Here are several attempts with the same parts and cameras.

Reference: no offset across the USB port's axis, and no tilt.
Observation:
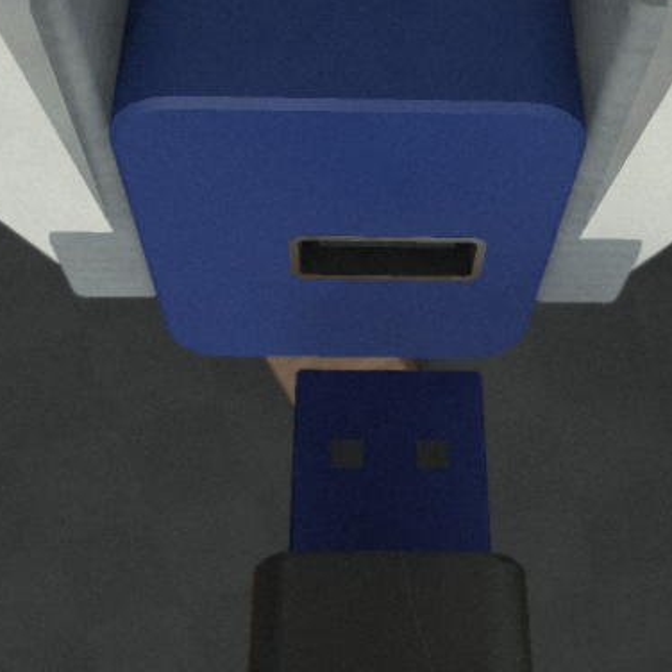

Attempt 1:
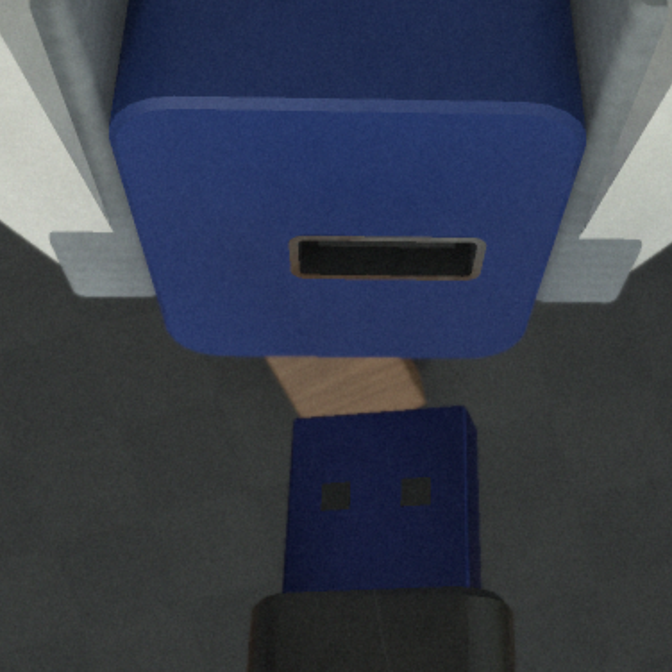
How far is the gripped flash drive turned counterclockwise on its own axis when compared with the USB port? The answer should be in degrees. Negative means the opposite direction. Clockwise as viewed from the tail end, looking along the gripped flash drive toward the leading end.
16

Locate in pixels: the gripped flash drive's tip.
(385, 422)

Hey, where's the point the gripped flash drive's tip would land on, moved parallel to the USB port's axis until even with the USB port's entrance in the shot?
(384, 283)

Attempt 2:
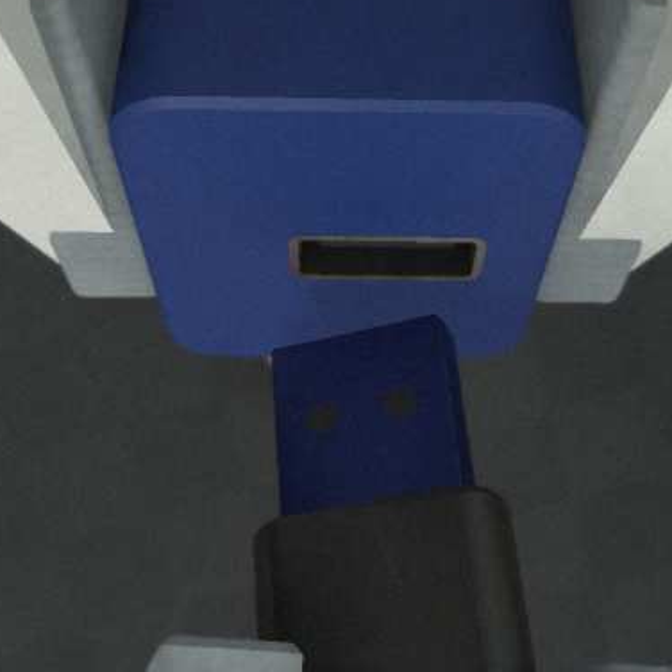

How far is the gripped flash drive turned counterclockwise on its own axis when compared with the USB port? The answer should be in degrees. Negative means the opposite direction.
19

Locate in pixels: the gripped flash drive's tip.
(362, 342)

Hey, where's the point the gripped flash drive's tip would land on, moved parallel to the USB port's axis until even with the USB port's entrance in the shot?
(363, 268)

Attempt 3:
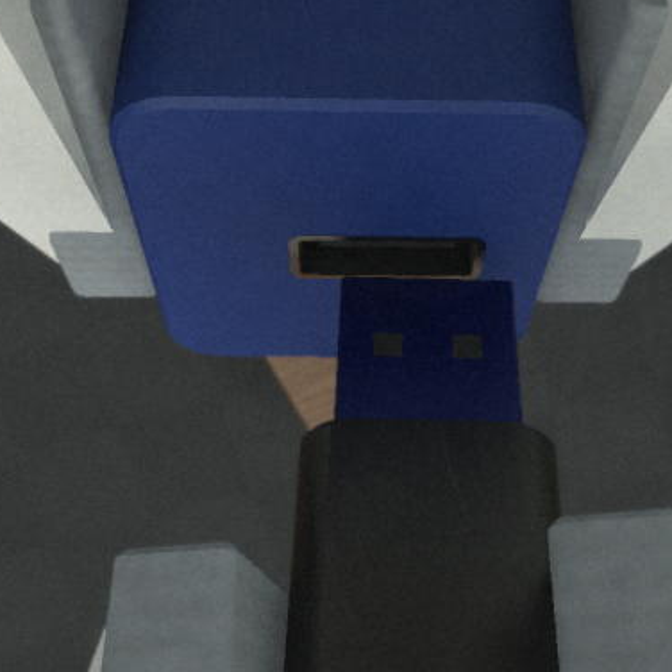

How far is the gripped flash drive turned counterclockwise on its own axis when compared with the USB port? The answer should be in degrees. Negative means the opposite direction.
1

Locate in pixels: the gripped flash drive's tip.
(425, 294)

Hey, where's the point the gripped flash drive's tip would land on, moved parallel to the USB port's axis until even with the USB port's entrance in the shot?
(424, 272)

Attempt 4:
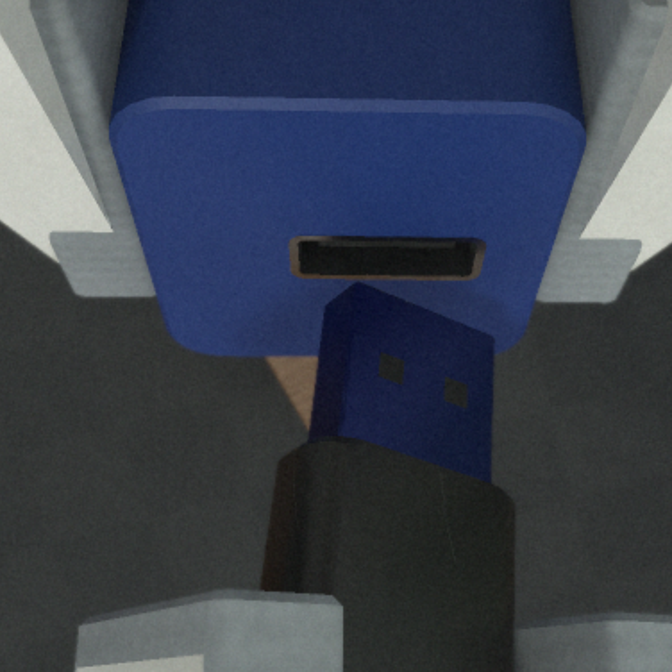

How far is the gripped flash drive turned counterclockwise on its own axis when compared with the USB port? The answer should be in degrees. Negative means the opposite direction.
-31

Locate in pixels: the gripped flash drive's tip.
(410, 319)

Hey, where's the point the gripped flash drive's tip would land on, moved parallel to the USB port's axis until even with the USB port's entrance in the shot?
(410, 281)

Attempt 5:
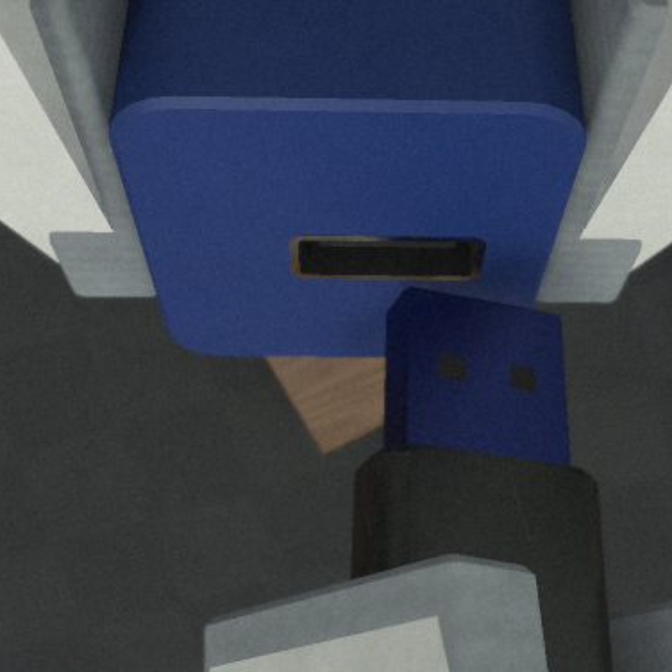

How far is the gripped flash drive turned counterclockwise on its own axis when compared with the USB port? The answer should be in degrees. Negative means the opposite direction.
-17

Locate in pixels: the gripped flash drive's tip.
(473, 312)

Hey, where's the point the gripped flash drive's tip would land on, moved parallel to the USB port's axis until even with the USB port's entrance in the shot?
(471, 285)

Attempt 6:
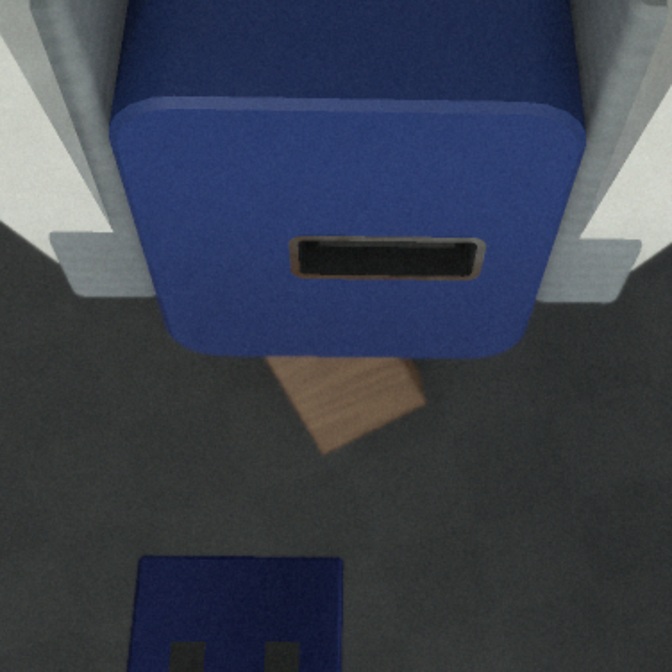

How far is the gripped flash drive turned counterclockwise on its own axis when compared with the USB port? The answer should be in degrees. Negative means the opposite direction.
0

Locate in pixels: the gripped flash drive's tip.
(243, 564)

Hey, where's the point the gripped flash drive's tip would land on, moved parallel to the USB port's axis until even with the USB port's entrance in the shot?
(262, 254)

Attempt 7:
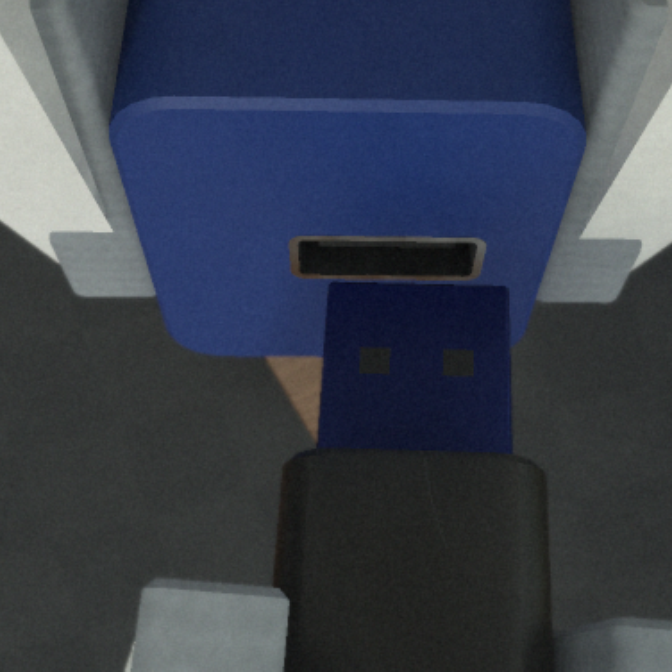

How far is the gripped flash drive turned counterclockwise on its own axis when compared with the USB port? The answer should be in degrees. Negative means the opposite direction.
3

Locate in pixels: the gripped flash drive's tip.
(418, 297)

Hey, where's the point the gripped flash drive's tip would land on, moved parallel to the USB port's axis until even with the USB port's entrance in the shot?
(417, 249)
